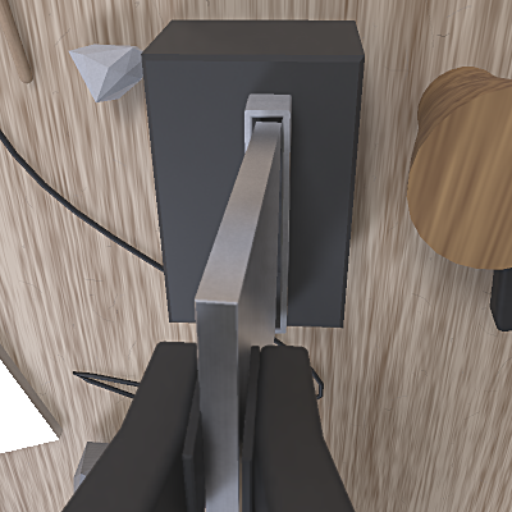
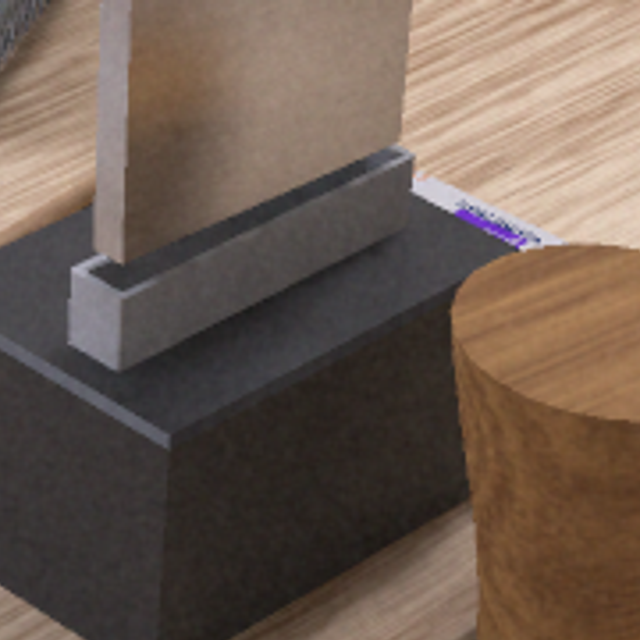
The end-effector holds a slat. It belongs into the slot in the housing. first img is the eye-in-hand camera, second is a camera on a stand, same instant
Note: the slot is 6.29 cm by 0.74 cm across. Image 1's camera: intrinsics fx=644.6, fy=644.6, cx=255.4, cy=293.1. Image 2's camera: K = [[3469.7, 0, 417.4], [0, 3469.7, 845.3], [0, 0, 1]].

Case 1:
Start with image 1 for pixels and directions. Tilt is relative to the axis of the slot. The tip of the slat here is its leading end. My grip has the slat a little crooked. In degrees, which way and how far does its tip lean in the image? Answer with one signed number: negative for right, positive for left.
-2.3°

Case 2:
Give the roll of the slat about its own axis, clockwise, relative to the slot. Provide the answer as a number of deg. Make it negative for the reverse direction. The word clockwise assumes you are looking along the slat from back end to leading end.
1.0

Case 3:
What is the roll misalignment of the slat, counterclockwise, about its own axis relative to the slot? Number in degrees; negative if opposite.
-1.0

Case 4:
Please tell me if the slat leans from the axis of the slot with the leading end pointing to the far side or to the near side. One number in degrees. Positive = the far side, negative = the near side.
0.8
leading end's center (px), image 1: (266, 236)
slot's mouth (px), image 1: (267, 233)
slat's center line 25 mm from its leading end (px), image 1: (256, 286)
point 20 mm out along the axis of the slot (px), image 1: (262, 272)
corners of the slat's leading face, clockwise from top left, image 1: (256, 121), (281, 122), (275, 332), (254, 330)
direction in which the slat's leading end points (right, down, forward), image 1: [0.11, -0.53, 0.84]
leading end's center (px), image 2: (251, 194)
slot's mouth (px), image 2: (249, 210)
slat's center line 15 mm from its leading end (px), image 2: (257, 105)
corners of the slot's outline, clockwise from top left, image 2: (86, 269), (366, 136), (401, 154), (122, 290)
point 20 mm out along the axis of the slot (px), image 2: (258, 93)
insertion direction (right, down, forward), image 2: [-0.10, 0.76, 0.65]
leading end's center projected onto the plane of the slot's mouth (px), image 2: (250, 209)
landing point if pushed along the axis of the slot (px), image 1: (267, 232)

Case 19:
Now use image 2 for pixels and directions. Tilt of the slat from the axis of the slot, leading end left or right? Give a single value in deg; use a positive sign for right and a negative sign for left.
1.0

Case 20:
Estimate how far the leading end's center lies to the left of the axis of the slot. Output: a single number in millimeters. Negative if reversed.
-0.2
